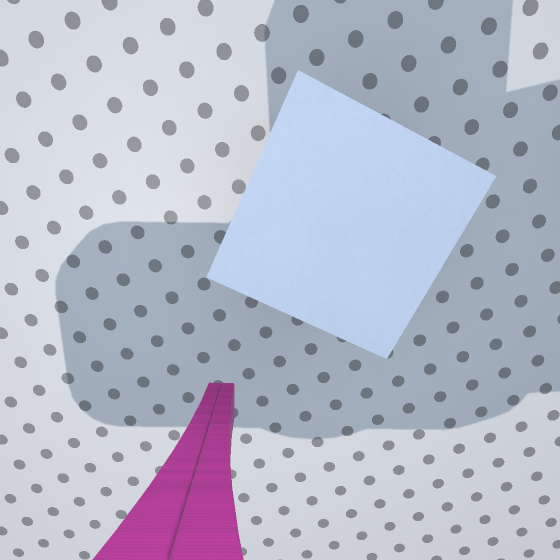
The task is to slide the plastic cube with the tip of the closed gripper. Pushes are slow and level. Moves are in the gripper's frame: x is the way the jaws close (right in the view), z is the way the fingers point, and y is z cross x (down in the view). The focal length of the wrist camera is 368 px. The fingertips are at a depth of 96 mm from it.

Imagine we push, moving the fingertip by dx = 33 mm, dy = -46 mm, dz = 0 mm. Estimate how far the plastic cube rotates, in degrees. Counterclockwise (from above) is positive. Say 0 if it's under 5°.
33

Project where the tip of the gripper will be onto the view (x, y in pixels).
(361, 219)
